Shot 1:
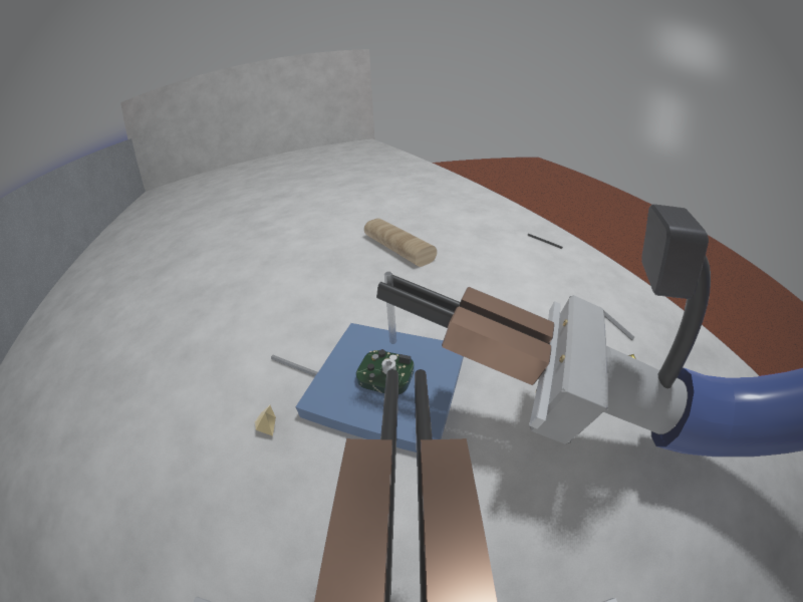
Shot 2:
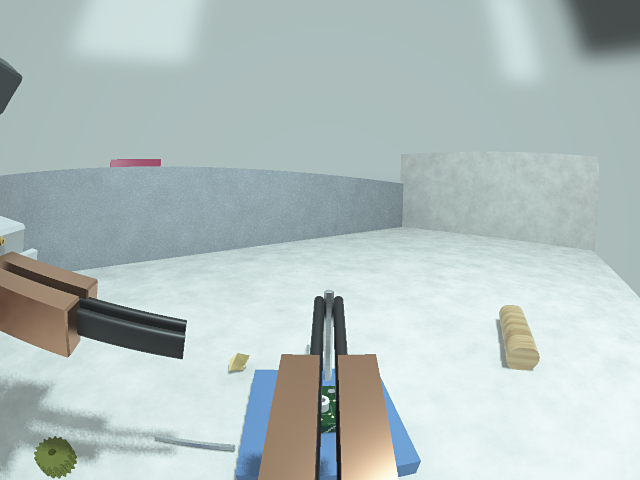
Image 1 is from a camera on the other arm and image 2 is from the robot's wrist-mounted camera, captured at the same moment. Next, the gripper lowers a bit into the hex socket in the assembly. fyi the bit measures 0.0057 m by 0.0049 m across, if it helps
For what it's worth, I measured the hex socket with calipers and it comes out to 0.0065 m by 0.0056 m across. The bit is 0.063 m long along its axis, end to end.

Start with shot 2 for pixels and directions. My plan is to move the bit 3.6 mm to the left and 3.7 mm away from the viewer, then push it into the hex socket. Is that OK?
No. Turn the bit 7° anticlockwise, as seen from its top. Then make that move, and slide it straight in.
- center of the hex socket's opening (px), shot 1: [388, 363]
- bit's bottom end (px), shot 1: [393, 342]
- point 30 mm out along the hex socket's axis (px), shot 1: [386, 336]
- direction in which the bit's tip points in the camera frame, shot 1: [0.04, 0.81, 0.59]
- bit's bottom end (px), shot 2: [327, 379]
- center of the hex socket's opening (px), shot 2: [321, 399]
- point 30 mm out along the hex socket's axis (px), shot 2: [321, 366]
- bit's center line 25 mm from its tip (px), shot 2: [328, 347]
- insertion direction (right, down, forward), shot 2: [-0.01, 0.99, 0.15]
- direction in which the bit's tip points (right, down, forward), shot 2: [-0.01, 0.99, 0.15]
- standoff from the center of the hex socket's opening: 22.3 mm
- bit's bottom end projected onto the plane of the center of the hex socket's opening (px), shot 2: [326, 403]
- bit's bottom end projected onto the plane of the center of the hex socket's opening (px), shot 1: [394, 361]
